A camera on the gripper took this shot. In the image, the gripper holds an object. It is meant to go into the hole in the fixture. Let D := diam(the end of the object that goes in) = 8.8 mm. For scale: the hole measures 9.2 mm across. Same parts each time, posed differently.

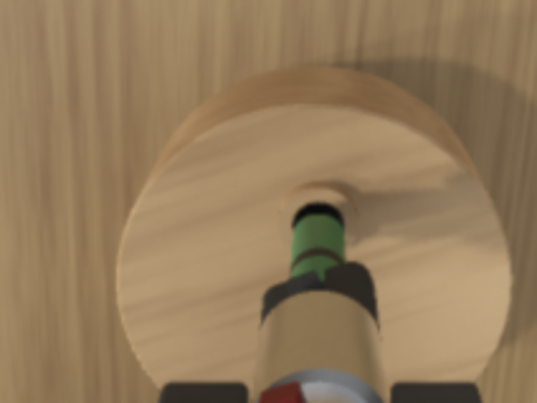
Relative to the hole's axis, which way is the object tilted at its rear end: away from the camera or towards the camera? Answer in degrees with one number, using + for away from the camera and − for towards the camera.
0.0
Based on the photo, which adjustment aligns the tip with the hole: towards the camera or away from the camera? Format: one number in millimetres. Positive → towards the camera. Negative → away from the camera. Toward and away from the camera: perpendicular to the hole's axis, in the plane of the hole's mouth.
0.0

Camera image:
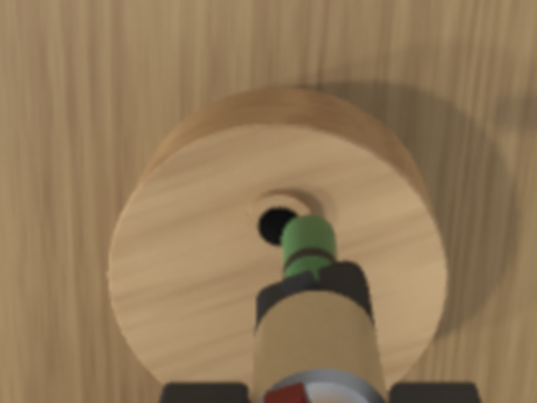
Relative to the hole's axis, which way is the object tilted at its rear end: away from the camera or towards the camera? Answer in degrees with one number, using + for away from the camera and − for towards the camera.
-0.2
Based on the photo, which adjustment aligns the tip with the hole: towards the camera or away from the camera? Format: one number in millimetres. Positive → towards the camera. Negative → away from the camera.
-11.5

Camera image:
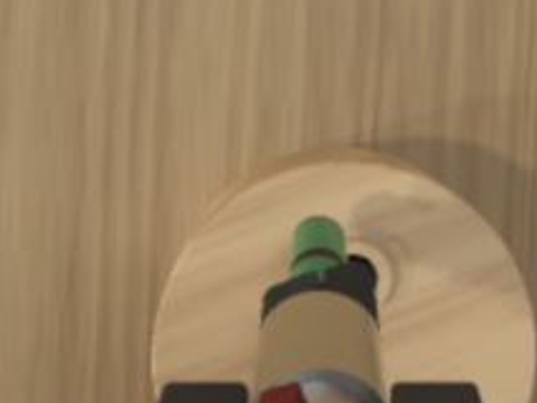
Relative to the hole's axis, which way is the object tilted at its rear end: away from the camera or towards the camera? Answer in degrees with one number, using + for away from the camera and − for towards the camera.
+13.2
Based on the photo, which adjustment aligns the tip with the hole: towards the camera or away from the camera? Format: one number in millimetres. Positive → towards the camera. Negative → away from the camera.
-11.9

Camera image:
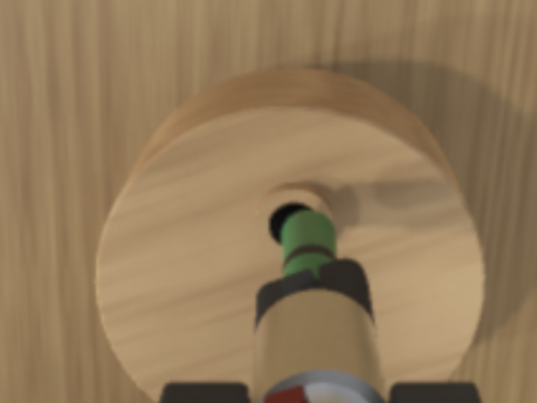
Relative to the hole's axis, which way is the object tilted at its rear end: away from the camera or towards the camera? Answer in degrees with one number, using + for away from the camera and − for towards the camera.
+0.8
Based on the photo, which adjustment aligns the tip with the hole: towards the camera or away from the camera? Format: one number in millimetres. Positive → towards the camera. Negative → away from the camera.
-2.0

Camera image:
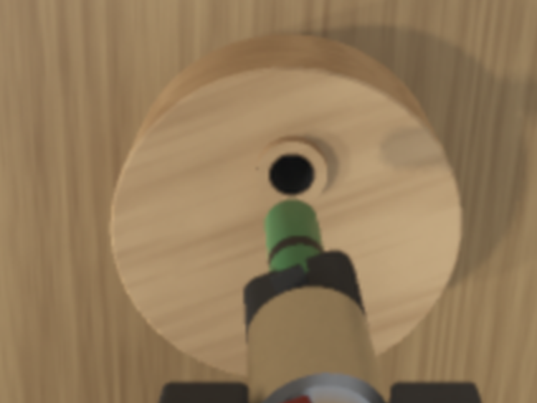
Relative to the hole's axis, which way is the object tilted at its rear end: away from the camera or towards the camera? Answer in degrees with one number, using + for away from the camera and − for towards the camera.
+2.4
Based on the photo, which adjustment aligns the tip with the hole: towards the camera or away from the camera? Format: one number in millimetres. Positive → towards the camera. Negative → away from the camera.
-2.5

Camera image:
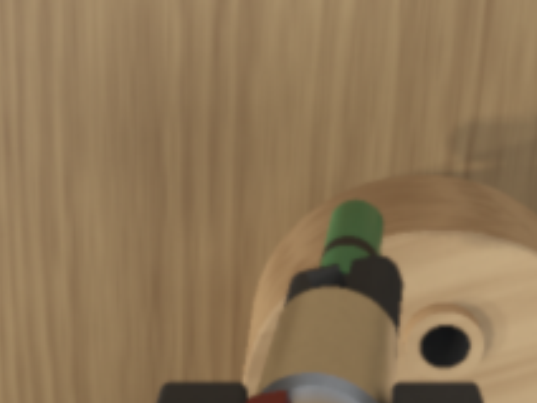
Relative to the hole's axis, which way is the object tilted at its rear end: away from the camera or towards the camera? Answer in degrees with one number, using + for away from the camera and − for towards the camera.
+2.6
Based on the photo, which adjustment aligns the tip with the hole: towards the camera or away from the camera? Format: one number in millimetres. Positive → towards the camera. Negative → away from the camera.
-28.5

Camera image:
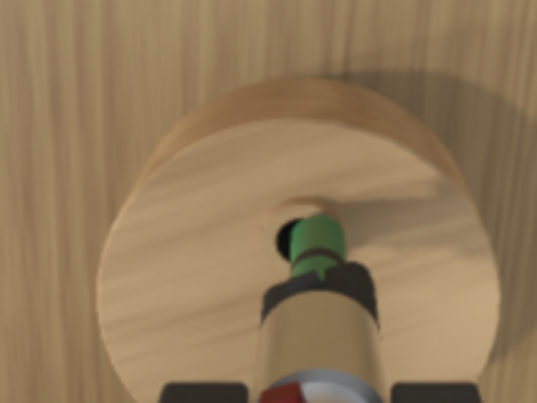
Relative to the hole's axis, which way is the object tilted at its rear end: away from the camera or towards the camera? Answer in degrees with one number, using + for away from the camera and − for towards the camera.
0.0
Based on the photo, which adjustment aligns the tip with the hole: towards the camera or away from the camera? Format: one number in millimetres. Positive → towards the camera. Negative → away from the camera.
-1.5

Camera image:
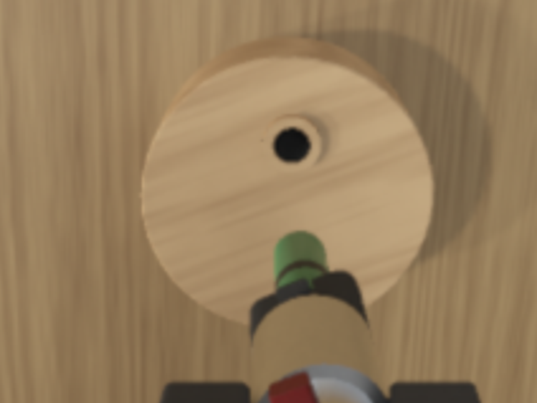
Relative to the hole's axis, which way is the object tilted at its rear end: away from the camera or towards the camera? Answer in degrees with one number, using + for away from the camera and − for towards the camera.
-1.8
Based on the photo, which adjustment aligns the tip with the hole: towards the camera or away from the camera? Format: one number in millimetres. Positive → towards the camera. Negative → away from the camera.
0.0
